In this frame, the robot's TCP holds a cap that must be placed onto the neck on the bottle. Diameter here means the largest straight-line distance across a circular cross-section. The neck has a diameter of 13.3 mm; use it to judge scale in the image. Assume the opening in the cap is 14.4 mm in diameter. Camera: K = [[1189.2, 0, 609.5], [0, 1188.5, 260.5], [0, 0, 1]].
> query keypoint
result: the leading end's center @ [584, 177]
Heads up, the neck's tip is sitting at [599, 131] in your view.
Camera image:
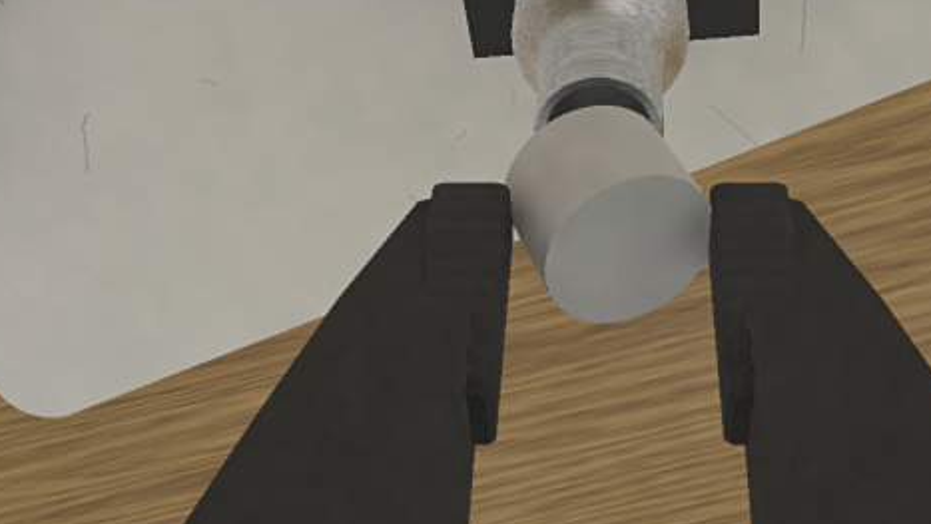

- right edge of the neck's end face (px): [664, 132]
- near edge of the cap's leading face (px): [586, 105]
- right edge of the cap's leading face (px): [663, 161]
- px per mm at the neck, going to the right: 9.8
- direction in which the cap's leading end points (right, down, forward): [-0.37, -0.61, 0.70]
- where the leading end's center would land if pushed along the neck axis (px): [585, 141]
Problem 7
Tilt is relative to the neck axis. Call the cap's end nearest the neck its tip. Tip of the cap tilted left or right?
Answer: Left
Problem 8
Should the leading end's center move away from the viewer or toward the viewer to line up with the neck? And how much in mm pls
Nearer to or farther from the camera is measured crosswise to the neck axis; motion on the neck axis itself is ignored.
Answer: 1.2 mm toward
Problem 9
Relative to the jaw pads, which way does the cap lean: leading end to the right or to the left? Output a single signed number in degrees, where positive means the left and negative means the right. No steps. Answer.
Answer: 22
